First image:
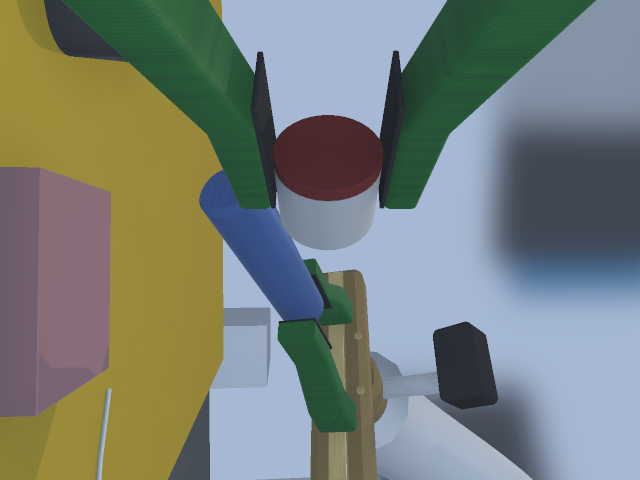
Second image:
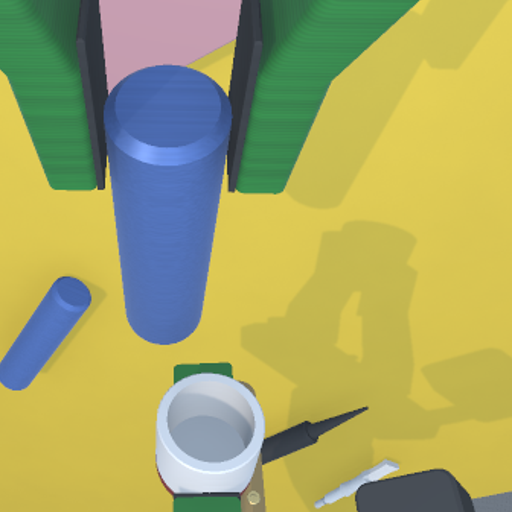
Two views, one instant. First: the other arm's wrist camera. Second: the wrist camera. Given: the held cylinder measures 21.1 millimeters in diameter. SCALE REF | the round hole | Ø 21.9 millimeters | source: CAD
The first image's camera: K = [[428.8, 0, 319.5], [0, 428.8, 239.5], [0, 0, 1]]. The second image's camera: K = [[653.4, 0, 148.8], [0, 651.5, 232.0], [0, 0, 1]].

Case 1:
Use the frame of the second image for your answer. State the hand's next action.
Swing the held cylinder's tail end 13° to the far side, pivoting on its tip. Shift the held cylinder 14.8 mm right and 29.8 mm to the near side. Then push it straight in.
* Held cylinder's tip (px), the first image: (227, 186)
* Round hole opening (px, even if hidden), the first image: (327, 212)
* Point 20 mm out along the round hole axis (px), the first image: (326, 251)
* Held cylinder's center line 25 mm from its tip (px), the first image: (256, 232)
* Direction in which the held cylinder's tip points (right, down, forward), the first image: [-0.24, -0.56, -0.79]
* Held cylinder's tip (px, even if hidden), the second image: (163, 311)
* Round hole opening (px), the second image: (210, 419)
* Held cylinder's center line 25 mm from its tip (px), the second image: (164, 272)
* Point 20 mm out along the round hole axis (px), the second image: (217, 379)
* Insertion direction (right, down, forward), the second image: [0.00, 0.67, 0.74]
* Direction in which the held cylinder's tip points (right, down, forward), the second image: [0.01, 0.48, 0.87]
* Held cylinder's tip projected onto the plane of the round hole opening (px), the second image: (163, 316)
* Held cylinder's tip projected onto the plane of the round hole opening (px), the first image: (226, 180)
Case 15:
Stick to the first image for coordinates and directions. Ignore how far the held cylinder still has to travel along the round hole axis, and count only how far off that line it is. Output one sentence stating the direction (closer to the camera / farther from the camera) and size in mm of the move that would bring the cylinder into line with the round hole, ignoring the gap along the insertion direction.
Move it 17.4 mm closer to the camera.
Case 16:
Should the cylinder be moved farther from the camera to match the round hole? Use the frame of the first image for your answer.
No
